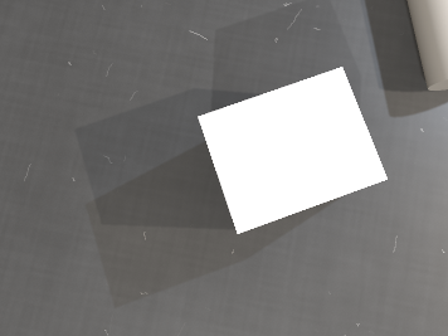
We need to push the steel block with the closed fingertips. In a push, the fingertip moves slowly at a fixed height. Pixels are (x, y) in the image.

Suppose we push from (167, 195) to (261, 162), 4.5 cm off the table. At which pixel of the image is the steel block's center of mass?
(286, 156)

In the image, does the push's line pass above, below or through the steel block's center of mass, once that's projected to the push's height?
Through it

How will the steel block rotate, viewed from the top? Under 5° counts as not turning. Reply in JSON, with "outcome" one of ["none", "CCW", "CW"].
{"outcome": "none"}
